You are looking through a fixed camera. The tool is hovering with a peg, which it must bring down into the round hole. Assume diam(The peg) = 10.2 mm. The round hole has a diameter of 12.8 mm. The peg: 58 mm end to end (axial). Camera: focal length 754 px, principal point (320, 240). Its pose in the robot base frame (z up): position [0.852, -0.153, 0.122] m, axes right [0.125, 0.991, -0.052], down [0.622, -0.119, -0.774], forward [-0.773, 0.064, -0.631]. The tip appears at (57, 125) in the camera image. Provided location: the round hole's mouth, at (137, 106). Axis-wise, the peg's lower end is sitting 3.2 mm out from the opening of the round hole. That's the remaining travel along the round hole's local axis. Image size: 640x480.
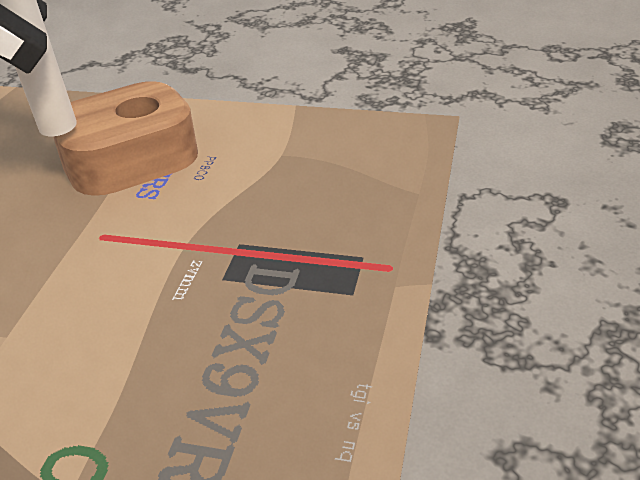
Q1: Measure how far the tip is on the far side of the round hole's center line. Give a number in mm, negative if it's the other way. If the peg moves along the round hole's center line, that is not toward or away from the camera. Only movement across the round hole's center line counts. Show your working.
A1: Tip at (57, 125), round hole at (137, 106)
Gap along the axis ≈ 3.2 mm
Pushed straight in, it lands at (61, 135)
Its miss has a component of 13.0 px closer to the camera
Scale that way ≈ 1.68 px/mm
Offset = 13.0 / 1.68 = 7.7 mm
=> -7.7
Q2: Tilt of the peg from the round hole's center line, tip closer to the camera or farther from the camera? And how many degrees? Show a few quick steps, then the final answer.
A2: If it were straight, the peg would be seen about 62° from end-on
It's seen about 60° from end-on
Its back end leans 62 - 60 = 2° closer to the camera, so its tip points farther from the camera
=> Farther, 2 deg
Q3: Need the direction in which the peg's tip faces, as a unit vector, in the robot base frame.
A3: [-0.05, 0.02, -1.00]
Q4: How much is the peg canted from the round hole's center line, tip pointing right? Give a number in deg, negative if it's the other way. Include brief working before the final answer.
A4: Tip at (57, 125)
30 mm back along its center line: (21, 23)
If it were straight, that would be at (25, 21)
The difference has a component of 3.8 px left
At about 4.2 px/mm, that's 3.8 / 4.2 = 0.9 mm
Its back end leans asin(0.9 / 30) = 2° that way, so its tip points right
=> 2
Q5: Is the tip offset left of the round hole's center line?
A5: Yes
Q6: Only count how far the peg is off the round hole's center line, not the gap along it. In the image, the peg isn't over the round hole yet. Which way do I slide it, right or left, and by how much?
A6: Right, 22.4 mm
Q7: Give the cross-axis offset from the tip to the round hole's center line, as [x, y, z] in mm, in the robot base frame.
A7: [-12.5, 20.2, 0.0]
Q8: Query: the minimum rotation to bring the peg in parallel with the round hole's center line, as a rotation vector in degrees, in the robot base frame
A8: [-1, -3, 0]
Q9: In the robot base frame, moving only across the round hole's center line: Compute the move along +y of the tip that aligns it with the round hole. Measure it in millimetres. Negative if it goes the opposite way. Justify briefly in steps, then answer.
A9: Move right ≈ 22.4 mm, along [-0.22, 0.98, 0.00]
Move farther from the camera ≈ 7.7 mm, along [-0.98, -0.22, 0.00]
y: 22.4 × 0.98 + 7.7 × -0.22 = 20.3 mm
=> 20.3
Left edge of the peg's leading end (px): (39, 130)
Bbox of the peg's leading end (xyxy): [39, 115, 76, 136]
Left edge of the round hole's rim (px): (115, 110)
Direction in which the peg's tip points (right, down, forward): [0.07, 0.74, 0.67]
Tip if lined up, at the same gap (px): (134, 96)
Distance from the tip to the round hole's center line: 23.7 mm
